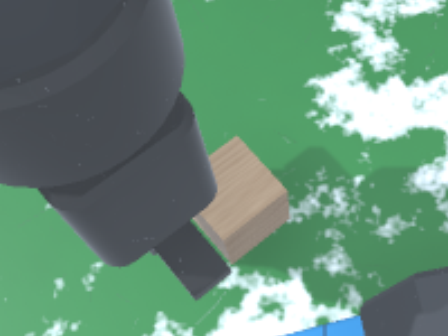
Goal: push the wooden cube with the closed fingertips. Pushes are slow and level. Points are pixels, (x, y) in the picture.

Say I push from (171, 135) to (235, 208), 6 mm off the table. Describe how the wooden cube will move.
It slides along with almost no turn.
